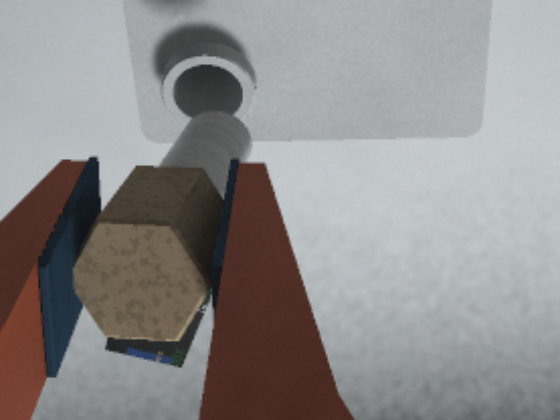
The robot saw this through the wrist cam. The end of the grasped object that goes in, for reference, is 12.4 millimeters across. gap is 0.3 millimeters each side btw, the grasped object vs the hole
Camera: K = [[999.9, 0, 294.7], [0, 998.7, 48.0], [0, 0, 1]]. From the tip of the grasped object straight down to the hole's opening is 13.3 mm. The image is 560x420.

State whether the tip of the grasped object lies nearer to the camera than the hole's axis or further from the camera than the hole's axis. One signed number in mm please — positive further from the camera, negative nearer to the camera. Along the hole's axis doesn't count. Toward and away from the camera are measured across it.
0.3
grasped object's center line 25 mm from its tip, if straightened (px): (205, 241)
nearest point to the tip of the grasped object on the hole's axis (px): (201, 137)
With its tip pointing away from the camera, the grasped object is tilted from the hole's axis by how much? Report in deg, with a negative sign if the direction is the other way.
16
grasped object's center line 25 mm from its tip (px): (184, 199)
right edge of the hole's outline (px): (242, 98)
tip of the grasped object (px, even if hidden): (218, 141)
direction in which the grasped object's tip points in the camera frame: [0.13, -0.26, 0.96]
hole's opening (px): (207, 93)
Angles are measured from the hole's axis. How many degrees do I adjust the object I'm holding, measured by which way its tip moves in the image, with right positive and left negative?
-9°
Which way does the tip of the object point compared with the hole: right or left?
Right
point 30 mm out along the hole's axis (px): (191, 201)
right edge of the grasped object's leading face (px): (245, 146)
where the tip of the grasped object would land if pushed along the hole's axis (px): (224, 97)
